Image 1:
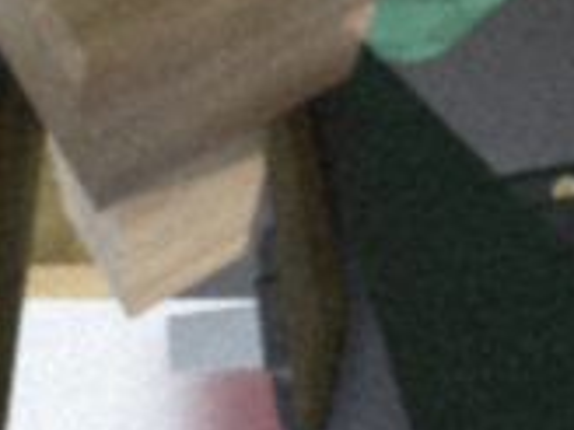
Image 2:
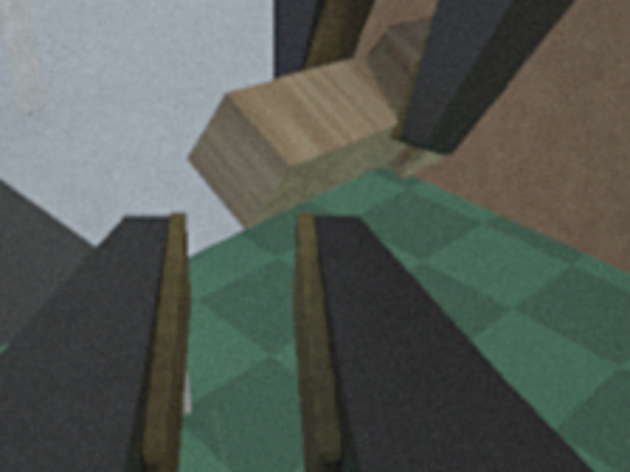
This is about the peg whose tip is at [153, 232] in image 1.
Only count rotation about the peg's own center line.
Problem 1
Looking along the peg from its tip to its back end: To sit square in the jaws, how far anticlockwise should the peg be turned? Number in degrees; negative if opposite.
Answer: 30.5
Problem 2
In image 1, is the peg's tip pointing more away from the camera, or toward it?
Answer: Away
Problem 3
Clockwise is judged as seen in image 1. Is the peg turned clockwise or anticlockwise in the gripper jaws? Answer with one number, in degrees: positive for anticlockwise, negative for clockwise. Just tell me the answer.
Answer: 30.5
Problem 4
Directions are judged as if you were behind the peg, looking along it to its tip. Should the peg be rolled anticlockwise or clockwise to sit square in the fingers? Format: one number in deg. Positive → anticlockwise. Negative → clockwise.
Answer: -30.5
